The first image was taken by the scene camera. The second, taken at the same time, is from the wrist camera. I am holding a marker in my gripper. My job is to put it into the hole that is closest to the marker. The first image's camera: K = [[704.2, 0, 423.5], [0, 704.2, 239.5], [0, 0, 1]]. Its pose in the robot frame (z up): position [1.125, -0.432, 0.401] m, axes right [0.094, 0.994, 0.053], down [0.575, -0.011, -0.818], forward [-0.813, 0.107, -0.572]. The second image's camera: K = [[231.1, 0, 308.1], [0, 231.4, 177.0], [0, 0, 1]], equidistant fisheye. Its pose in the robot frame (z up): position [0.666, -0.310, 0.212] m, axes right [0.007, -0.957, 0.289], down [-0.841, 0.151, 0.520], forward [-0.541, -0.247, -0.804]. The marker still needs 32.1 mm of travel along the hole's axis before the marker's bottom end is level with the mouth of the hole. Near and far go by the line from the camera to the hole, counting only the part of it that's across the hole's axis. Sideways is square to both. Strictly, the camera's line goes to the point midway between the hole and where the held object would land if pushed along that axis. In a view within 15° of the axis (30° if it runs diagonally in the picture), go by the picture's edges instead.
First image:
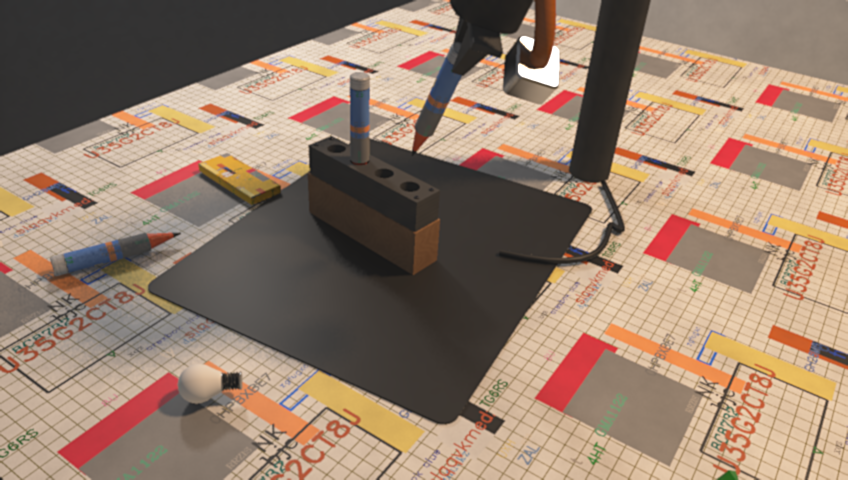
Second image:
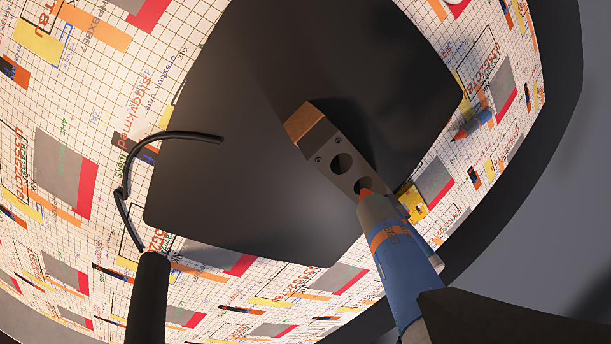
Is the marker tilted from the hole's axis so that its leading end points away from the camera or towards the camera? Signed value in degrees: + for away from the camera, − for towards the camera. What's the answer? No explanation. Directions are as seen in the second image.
21

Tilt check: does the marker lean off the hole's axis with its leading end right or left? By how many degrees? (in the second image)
Right, 5 deg
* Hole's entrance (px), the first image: (409, 186)
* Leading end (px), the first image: (412, 155)
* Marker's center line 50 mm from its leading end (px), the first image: (432, 111)
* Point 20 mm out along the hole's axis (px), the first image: (410, 167)
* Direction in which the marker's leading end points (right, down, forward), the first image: [-0.35, 0.64, 0.69]
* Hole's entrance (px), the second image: (341, 163)
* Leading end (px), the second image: (361, 187)
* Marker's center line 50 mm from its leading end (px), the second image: (384, 230)
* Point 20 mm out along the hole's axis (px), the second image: (353, 178)
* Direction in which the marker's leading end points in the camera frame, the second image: [0.00, -0.34, 0.94]
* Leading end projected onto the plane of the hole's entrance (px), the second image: (341, 163)
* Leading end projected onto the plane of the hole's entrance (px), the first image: (410, 187)
